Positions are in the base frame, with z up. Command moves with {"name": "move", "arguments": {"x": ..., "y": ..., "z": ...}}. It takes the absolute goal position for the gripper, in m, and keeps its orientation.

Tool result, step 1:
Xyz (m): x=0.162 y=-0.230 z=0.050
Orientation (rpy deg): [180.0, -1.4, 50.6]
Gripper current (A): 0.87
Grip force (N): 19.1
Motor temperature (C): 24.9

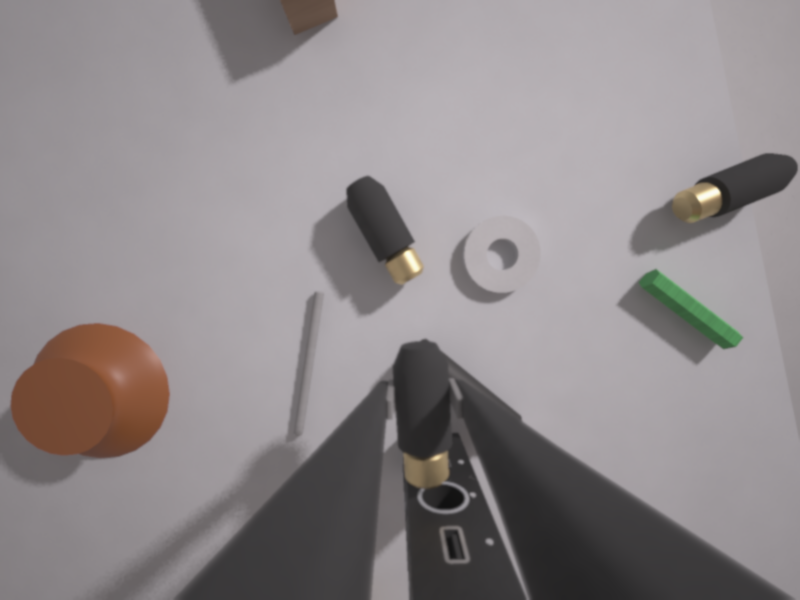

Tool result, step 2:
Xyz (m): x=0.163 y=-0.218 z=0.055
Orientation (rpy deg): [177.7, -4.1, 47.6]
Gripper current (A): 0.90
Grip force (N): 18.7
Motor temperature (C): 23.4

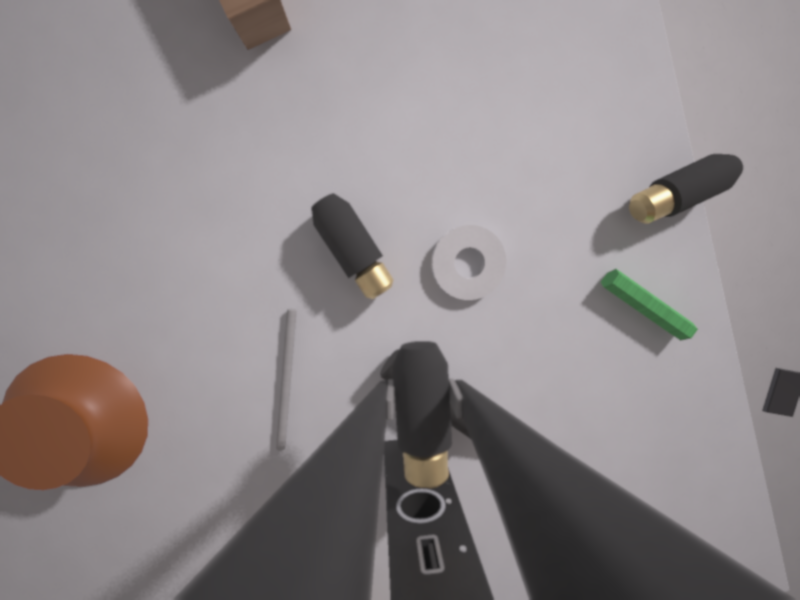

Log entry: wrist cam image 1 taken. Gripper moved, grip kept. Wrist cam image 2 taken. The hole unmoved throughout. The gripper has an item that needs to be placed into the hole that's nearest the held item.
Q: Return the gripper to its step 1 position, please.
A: {"name": "move", "arguments": {"x": 0.162, "y": -0.230, "z": 0.050}}
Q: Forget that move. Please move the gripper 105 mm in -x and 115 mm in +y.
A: {"name": "move", "arguments": {"x": 0.058, "y": -0.103, "z": 0.055}}
